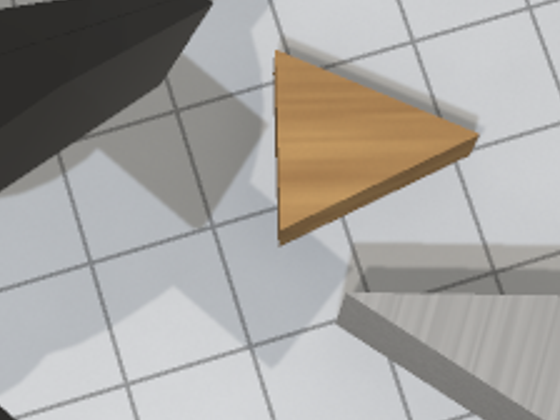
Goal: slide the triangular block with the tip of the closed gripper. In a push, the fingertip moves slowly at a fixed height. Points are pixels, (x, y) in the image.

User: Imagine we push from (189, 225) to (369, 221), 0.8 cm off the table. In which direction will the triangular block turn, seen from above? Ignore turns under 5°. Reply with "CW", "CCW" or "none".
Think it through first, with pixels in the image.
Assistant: In the image, it goes mostly right.
The center of mass is at (342, 147).
The push's line passes below the center of mass.
Pushing right, below the center of mass, turns it counterclockwise.
Answer: CCW
